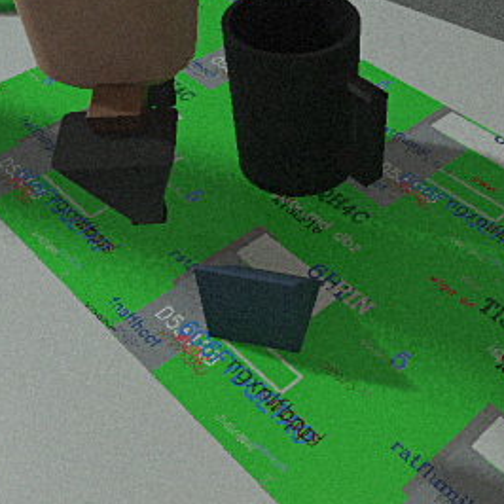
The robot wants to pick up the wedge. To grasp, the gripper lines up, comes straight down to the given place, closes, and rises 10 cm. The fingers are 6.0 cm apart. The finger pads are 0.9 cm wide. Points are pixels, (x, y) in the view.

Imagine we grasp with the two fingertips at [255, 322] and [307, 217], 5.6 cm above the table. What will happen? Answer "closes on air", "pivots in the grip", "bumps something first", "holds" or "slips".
closes on air
